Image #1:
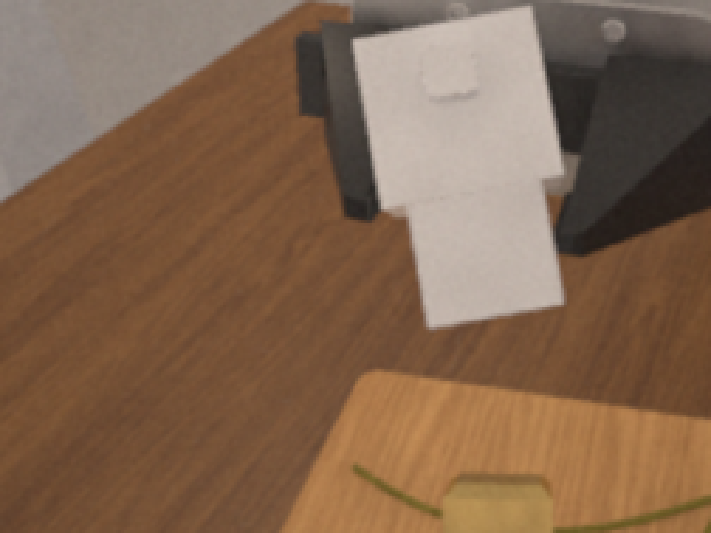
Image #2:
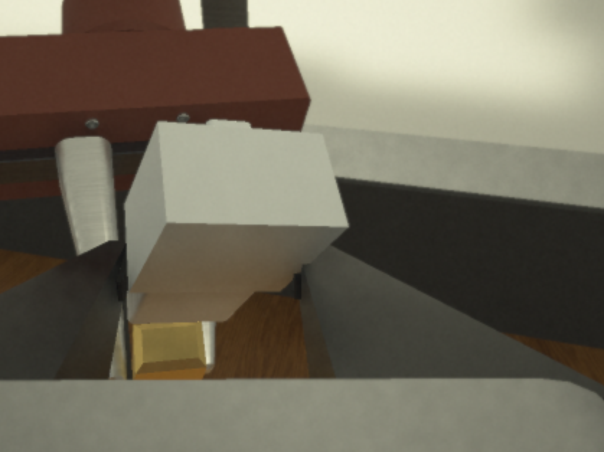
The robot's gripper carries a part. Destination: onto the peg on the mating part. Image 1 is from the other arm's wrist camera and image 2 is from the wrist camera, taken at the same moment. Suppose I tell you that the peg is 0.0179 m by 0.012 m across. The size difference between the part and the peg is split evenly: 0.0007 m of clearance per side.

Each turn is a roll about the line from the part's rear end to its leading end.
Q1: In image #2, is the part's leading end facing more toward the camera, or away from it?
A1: away

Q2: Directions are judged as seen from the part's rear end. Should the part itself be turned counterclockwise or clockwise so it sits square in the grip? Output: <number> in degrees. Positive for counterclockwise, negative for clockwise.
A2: -8

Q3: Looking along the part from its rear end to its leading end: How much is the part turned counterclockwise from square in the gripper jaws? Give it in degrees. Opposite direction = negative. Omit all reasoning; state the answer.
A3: 8

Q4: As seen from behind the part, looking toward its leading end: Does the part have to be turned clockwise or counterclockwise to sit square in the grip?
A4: clockwise

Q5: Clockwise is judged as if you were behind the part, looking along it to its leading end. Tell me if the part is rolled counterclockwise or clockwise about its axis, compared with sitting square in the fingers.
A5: counterclockwise
